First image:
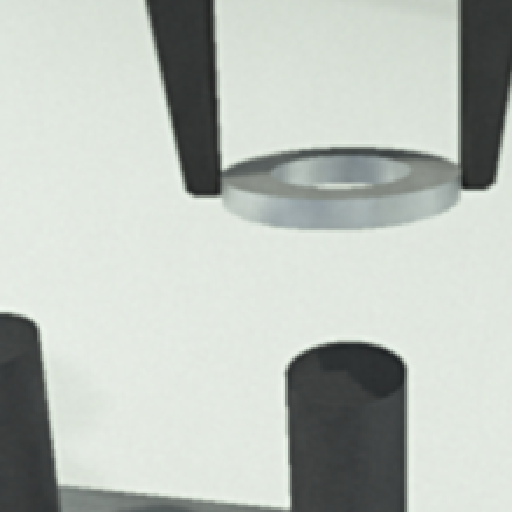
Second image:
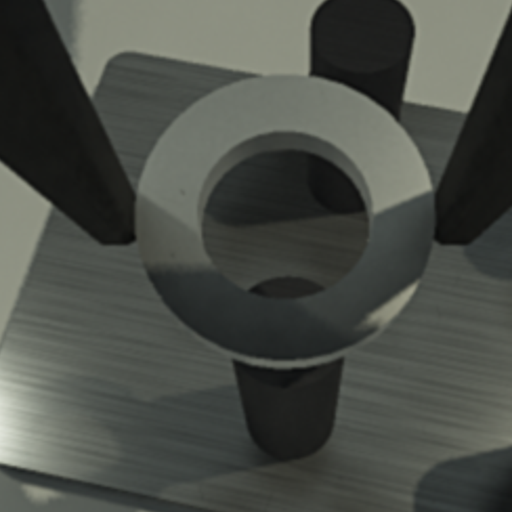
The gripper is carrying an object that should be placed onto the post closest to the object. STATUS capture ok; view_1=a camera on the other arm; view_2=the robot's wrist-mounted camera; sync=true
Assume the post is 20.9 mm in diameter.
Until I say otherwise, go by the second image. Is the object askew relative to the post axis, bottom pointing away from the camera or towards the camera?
Away
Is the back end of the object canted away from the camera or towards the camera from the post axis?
Towards
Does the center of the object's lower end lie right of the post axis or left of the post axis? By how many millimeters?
Right, 0.2 mm
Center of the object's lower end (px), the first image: (341, 199)
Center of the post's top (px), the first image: (346, 371)
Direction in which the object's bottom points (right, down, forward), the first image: [0.01, 0.98, 0.20]
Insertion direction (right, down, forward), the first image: [0.00, 0.93, 0.36]
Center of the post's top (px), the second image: (287, 330)
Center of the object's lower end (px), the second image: (285, 227)
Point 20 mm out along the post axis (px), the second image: (285, 275)
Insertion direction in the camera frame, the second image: [0.00, 0.30, 0.95]
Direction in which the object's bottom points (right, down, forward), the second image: [0.00, 0.14, 0.99]
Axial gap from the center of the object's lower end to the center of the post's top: 32.3 mm
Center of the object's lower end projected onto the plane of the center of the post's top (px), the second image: (288, 327)
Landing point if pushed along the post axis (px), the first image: (345, 373)
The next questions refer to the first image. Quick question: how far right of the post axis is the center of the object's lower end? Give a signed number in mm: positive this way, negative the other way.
-0.2
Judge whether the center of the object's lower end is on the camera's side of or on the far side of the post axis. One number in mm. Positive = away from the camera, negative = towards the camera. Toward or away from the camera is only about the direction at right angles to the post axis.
-0.6
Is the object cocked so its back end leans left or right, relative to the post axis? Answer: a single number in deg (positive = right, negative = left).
0
